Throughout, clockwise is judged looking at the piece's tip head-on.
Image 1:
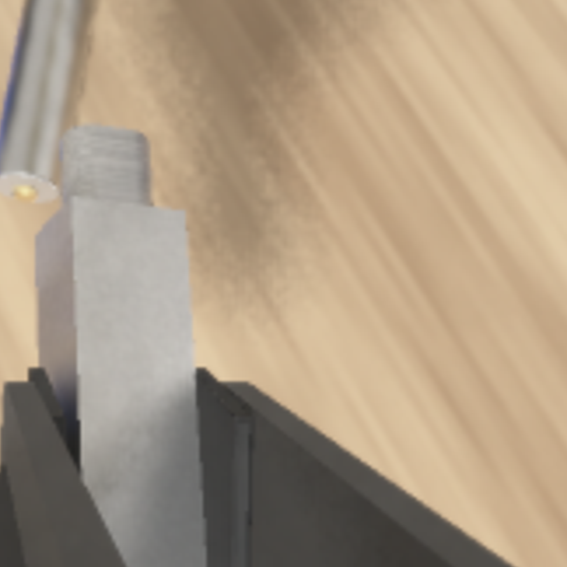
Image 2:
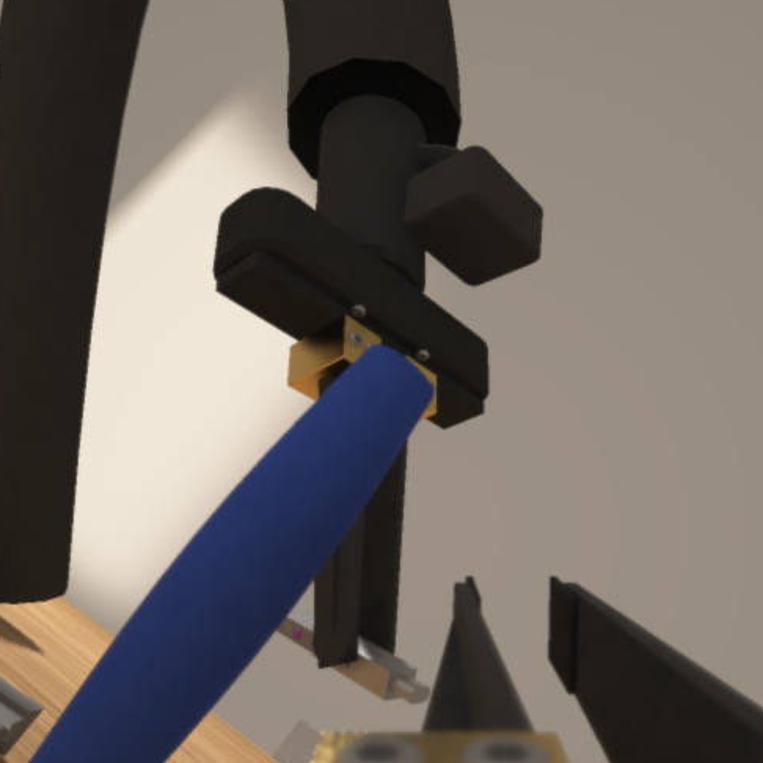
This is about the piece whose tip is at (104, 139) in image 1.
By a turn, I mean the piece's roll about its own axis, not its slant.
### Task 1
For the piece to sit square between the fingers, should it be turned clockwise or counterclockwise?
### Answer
Clockwise

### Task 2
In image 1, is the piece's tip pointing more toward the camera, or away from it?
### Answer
Away

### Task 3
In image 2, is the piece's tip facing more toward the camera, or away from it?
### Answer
Toward
